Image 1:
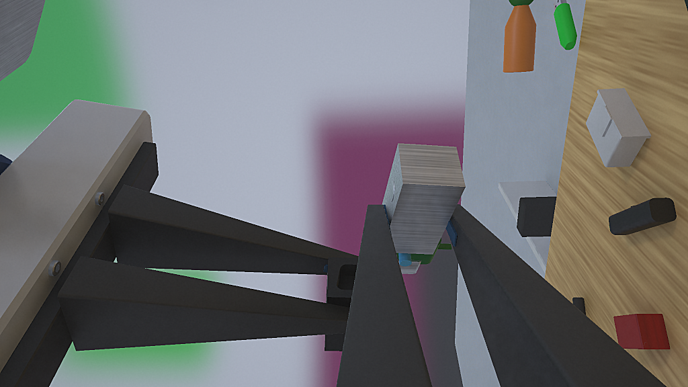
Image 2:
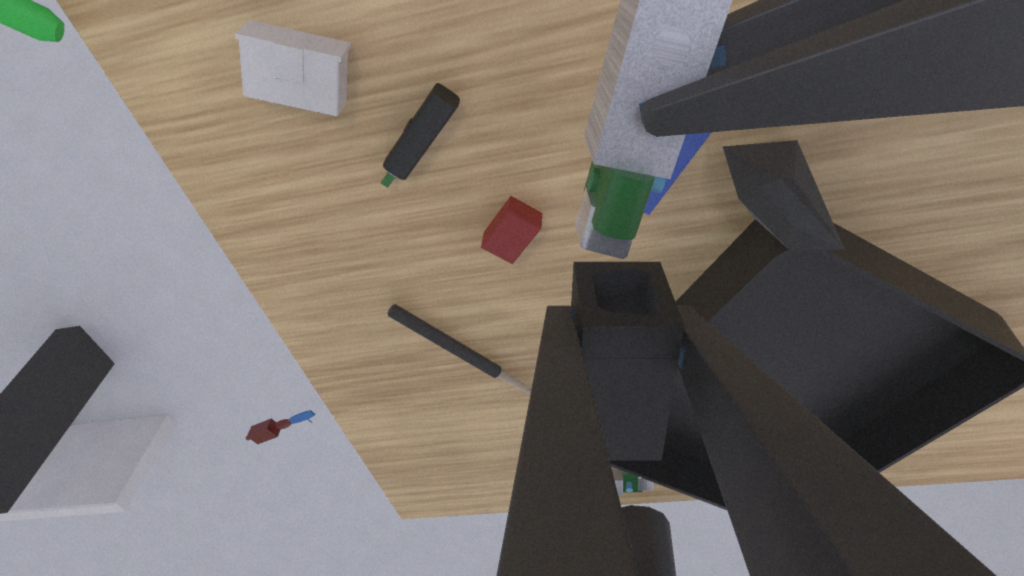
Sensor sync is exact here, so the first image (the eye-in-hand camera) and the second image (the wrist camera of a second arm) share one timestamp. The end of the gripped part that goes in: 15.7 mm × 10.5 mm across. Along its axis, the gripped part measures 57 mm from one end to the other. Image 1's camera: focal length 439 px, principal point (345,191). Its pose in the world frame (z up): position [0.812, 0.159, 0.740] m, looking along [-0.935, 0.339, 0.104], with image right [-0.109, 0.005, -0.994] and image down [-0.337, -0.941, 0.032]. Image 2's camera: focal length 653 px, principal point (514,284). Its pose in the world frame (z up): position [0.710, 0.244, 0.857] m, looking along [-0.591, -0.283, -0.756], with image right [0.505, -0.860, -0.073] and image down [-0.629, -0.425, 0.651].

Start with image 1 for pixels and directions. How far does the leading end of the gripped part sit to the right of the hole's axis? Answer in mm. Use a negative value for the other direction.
12.8
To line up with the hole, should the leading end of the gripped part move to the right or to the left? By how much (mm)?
Left, 12.8 mm
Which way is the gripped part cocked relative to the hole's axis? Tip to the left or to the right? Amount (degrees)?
Left, 4.1°
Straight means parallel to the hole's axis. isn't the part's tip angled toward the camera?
no
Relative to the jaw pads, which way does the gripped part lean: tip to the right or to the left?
Left
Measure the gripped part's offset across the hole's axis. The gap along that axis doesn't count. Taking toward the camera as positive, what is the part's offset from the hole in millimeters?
-6.6 mm
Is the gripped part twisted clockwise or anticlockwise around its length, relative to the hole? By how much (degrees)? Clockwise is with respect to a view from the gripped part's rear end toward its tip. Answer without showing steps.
Anticlockwise, 0.6°
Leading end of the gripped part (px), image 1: (395,262)
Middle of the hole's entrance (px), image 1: (359,277)
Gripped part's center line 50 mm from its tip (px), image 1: (425,179)
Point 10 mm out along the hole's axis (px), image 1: (361,259)
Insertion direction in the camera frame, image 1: [-0.06, 0.77, 0.63]
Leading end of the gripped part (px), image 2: (599,240)
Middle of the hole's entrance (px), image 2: (624,291)
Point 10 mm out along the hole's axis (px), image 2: (629,249)
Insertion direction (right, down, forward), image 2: [0.00, 0.85, 0.53]
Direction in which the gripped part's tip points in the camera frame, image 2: [-0.20, 0.85, 0.49]
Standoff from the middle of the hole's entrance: 4.7 mm
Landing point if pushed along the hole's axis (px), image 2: (598,258)
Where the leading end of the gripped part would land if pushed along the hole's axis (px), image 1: (393,269)
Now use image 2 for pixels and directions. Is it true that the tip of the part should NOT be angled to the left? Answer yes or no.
yes
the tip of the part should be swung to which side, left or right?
right
